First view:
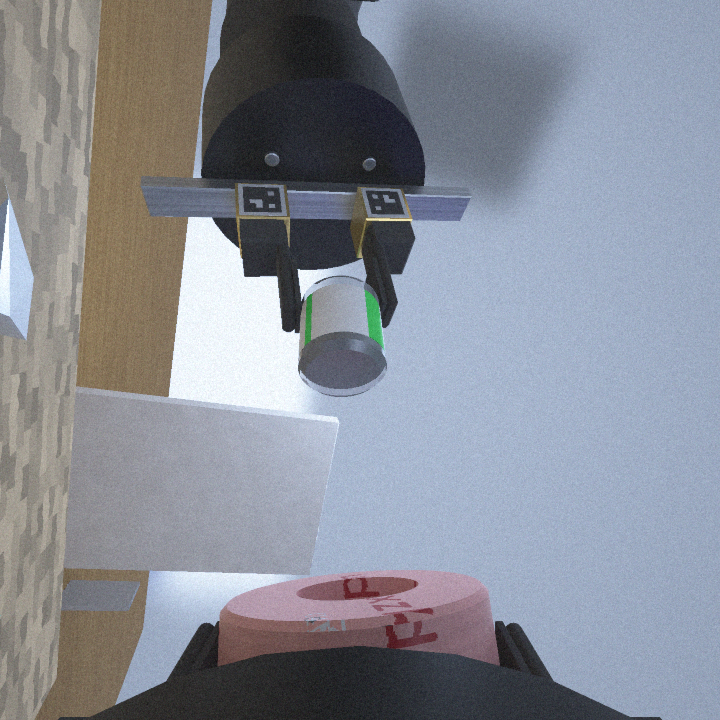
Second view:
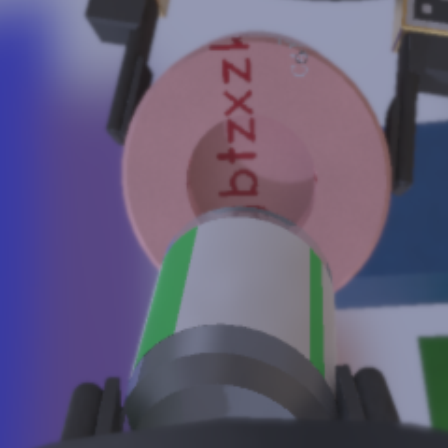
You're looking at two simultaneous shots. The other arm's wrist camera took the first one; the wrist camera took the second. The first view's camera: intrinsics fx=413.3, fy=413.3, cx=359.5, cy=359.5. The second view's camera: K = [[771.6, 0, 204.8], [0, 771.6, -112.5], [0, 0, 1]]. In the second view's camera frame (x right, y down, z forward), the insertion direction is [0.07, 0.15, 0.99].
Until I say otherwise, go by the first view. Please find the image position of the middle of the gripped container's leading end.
(342, 375)
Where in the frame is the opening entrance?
(357, 587)
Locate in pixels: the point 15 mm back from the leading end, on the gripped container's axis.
(341, 335)
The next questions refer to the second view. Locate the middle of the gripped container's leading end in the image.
(247, 274)
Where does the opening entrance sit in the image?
(251, 182)
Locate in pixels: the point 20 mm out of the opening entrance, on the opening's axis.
(249, 206)
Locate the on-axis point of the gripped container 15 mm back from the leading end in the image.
(237, 356)
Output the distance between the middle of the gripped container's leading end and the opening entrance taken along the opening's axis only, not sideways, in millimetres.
51.0 mm
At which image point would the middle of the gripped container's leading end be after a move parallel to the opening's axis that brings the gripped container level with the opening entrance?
(252, 191)
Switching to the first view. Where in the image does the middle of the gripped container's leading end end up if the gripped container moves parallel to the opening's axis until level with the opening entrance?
(355, 586)
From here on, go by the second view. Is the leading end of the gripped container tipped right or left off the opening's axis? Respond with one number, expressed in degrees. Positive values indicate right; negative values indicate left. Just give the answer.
3
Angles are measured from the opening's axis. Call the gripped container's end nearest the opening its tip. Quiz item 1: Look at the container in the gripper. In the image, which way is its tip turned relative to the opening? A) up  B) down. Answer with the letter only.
A
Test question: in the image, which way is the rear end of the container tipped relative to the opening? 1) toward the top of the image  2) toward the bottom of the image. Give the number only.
2
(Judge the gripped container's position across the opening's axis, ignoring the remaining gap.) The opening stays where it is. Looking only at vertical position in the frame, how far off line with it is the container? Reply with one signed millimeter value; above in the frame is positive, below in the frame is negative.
-1.9 mm
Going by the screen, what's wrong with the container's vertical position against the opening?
It's low
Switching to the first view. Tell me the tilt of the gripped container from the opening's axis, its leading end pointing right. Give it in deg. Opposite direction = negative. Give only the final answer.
-1
